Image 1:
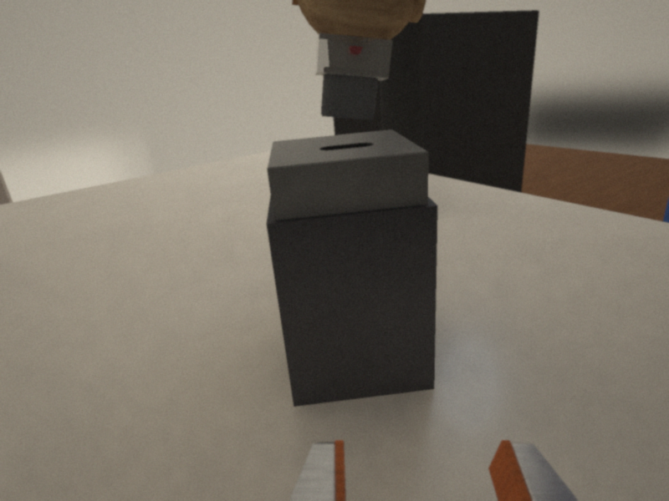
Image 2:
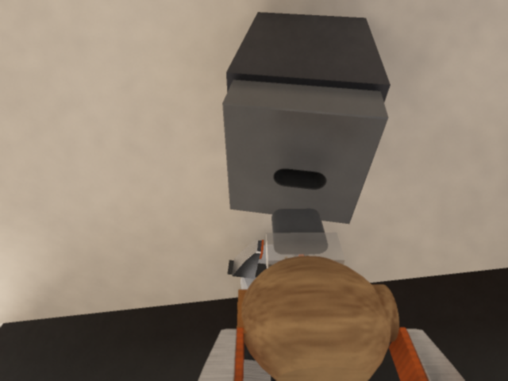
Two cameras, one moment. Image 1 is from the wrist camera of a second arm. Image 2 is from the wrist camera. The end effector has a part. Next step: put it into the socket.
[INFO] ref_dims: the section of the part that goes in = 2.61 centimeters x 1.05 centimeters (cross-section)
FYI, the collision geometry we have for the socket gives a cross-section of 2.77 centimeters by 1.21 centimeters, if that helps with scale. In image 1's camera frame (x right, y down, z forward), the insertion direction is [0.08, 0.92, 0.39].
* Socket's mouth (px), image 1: [346, 146]
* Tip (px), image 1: [347, 118]
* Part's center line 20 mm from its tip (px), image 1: [350, 74]
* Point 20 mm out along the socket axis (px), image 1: [343, 106]
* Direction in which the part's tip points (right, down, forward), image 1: [-0.07, 0.96, 0.28]
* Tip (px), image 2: [295, 215]
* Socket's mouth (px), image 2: [299, 179]
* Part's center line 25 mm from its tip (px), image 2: [301, 252]
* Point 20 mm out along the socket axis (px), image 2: [297, 206]
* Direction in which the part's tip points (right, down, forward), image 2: [-0.01, -0.63, 0.78]
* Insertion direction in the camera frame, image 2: [0.16, -0.70, 0.70]
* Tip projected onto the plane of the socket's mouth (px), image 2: [297, 194]
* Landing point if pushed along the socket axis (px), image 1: [349, 150]

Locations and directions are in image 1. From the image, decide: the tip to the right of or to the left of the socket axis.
Right

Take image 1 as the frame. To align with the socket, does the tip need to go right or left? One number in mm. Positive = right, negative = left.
-1

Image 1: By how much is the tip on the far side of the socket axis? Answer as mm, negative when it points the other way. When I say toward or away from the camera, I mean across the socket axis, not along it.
-12

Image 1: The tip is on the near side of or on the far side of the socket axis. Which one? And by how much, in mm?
Near side, 12 mm

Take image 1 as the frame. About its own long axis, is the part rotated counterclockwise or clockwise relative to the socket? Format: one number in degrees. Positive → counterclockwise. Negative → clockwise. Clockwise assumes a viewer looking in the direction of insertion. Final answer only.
1.0

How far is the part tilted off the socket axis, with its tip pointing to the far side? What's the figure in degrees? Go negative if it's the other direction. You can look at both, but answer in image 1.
-7.2

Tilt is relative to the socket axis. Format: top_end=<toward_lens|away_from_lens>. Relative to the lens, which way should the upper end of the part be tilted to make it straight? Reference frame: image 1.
top_end=toward_lens

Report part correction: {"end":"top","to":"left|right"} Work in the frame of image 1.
{"end":"top","to":"left"}

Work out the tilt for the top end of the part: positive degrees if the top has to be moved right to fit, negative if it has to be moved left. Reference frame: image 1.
-8.7°
